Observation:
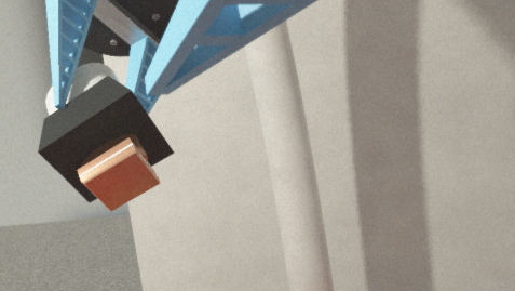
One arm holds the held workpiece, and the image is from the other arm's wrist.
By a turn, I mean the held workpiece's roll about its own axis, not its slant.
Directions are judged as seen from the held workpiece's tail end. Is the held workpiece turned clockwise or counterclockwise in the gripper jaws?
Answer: Counterclockwise

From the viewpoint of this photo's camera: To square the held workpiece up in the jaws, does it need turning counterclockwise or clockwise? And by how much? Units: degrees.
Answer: Counterclockwise, 15°

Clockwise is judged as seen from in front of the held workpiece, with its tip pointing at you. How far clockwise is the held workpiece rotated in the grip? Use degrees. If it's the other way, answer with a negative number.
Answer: 15
